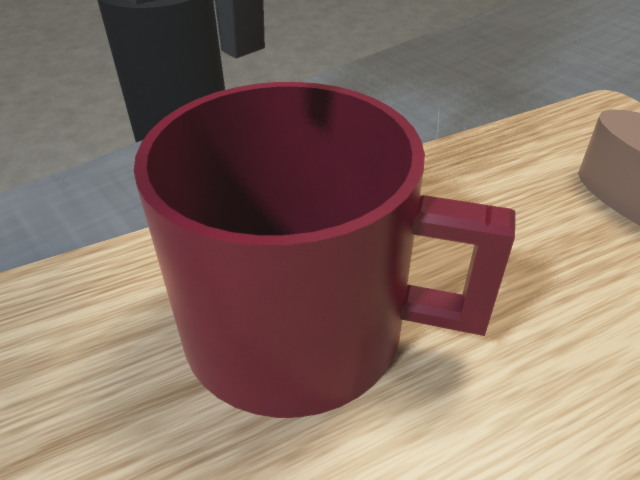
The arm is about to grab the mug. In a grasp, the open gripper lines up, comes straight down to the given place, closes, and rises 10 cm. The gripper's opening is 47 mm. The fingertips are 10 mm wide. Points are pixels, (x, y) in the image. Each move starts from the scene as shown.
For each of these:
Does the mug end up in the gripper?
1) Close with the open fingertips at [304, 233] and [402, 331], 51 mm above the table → Yes.
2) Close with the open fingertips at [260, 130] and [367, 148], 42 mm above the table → No.
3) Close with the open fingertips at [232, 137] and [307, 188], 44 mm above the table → Yes.
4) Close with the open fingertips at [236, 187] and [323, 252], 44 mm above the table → No.
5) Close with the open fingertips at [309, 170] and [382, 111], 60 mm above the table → Yes.
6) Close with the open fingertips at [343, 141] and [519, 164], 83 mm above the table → No.
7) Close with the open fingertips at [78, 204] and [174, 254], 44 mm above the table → No.
